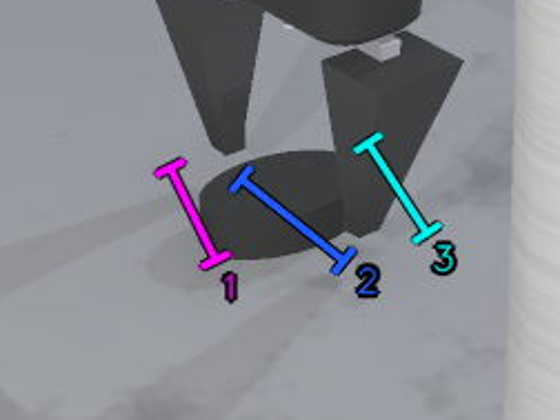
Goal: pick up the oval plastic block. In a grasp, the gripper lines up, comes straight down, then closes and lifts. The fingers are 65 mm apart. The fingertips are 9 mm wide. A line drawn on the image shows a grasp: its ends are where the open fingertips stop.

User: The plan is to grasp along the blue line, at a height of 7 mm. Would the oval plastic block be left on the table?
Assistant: No
